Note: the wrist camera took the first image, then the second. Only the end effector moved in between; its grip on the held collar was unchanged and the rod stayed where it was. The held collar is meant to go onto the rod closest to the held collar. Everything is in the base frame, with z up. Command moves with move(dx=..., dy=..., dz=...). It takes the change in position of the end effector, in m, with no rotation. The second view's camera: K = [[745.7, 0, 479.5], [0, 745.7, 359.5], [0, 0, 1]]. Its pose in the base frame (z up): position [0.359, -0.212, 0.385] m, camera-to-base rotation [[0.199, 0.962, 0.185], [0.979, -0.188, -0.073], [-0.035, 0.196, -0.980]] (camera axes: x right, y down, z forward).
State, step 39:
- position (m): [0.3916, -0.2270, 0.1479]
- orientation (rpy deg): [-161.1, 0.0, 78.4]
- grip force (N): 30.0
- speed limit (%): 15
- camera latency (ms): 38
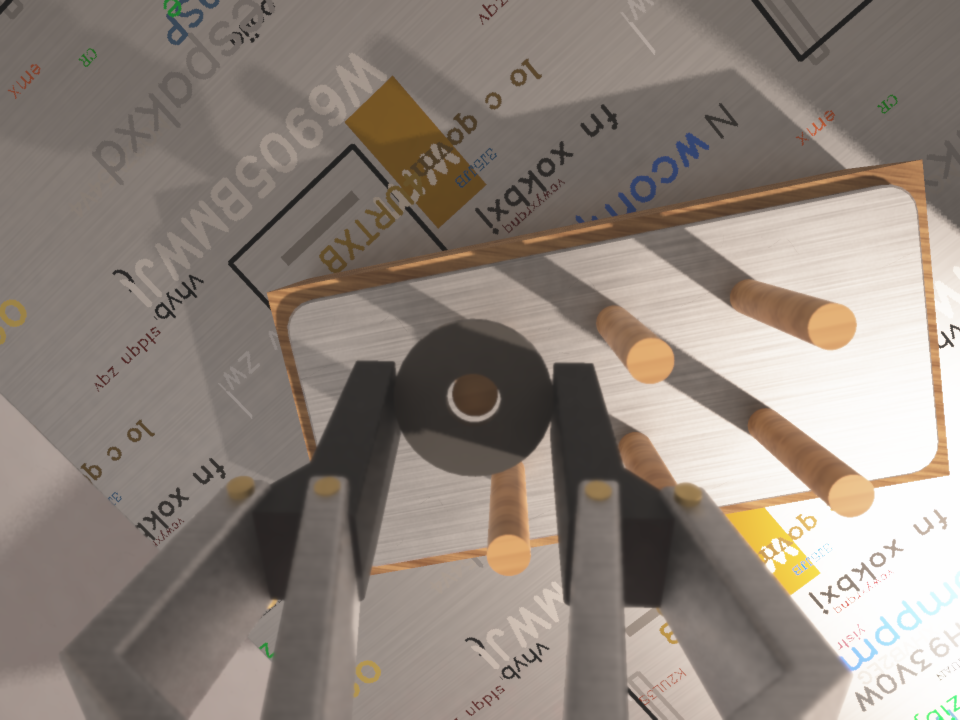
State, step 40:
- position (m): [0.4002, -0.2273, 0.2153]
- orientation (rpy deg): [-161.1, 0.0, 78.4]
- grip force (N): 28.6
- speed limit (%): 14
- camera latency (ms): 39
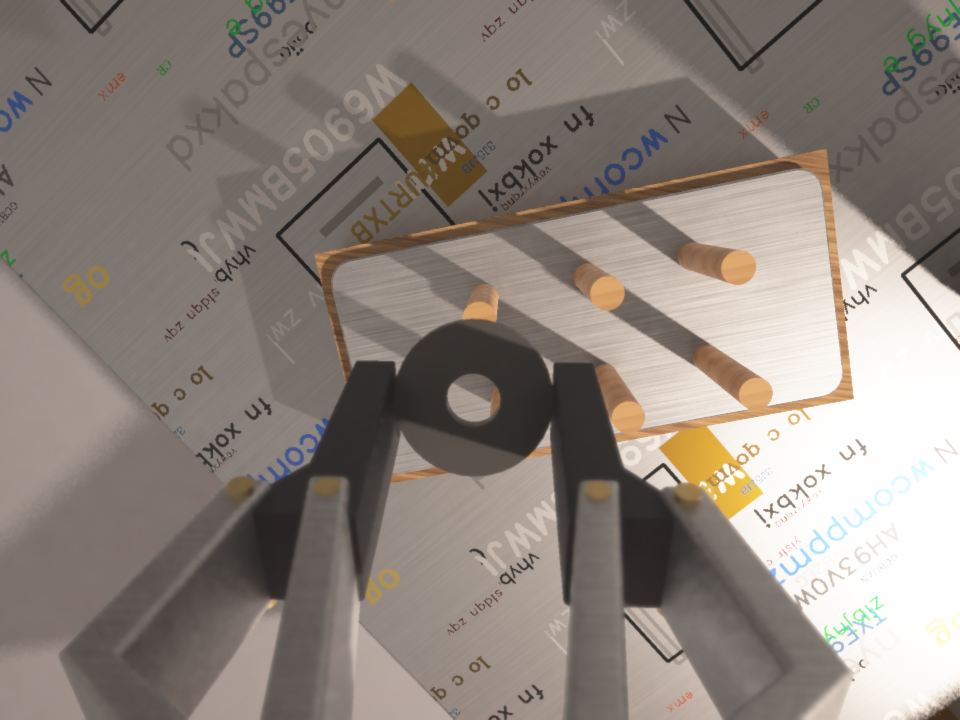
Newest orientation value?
[-161.1, 0.0, 78.4]

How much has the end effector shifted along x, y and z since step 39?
[0.0086, -0.0003, 0.0674]

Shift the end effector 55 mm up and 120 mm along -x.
move(dx=-0.1200, dy=0.0000, dz=0.0550)
